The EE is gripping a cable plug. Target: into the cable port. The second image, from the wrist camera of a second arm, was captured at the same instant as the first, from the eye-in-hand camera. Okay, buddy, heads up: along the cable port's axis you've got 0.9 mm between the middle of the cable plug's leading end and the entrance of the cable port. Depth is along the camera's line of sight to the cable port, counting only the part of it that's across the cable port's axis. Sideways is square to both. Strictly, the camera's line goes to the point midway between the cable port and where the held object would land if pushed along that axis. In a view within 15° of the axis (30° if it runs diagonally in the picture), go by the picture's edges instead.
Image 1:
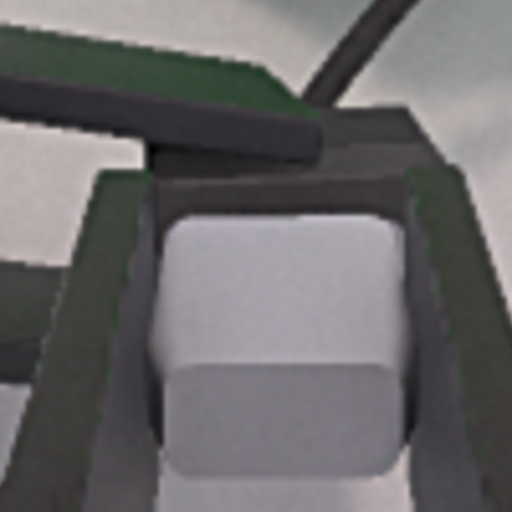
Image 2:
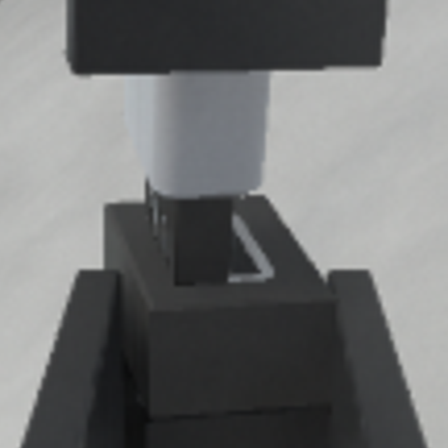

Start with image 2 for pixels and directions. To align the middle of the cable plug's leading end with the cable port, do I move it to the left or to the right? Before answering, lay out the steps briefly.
Leading end at [185, 247], cable port at [213, 245]
Gap along the axis ≈ 0.9 mm
Pushed straight in, it lands at [184, 256]
Its miss has a component of 28.6 px to the left
Scale that way ≈ 11.61 px/mm
Offset = 28.6 / 11.61 = 2.5 mm
Final answer: right

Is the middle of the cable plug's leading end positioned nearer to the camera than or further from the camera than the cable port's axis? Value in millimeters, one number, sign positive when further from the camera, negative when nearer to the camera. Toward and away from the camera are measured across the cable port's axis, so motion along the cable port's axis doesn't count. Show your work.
Image 2: leading end at [185, 247], cable port at [213, 245]
Image 1: leading end at [280, 237], cable port at [306, 268]
Let g be the gap along the axis, d the offset away from image 2's camera, and s the offset to the right in image 2
s ≈ -2.5 mm
In image 2 it looks -0.2 mm out along the axis: 0.93 g + 0.37 d = -0.2
In image 1 it looks -1.0 mm across the axis (right is positive): 0.85 d - 0.53 s = -1.0
Solving: g = 0.9 mm, d = -2.7 mm
Final answer: -2.7

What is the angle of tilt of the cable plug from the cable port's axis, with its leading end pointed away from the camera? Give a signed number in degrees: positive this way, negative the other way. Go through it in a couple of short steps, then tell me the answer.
If it were straight, the cable plug would be seen about 68° from end-on
It's seen about 63° from end-on
Its back end leans 68 - 63 = 5° nearer to the camera, so its leading end points further from the camera
Final answer: 5
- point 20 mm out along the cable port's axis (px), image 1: [339, 351]
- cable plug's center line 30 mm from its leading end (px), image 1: [281, 371]
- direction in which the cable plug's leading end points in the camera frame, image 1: [0.01, -0.19, 0.98]
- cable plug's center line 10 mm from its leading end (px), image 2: [190, 139]
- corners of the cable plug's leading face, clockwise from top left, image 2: [143, 212], [196, 209], [229, 284], [172, 287]
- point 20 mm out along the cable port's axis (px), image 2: [219, 21]
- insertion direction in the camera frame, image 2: [-0.03, 0.95, 0.31]
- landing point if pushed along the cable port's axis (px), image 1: [279, 234]
